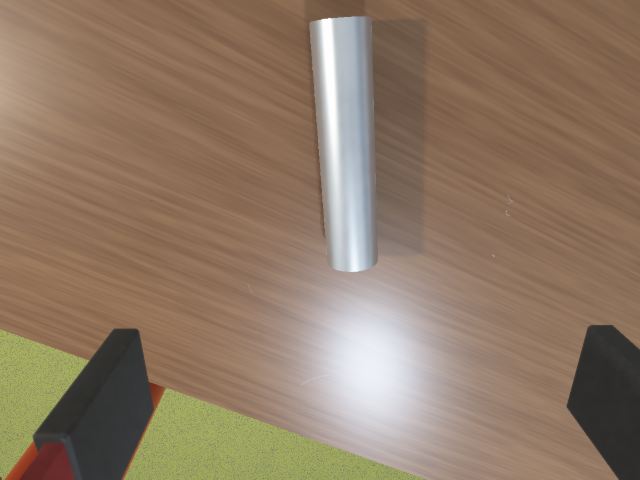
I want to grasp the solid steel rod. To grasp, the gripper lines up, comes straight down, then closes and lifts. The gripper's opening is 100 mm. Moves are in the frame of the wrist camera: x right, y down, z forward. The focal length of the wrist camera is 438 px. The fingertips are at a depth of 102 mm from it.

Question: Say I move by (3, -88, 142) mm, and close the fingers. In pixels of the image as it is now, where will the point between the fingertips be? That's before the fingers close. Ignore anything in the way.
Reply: (342, 136)

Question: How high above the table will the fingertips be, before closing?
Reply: 5 mm

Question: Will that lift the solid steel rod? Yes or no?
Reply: Yes
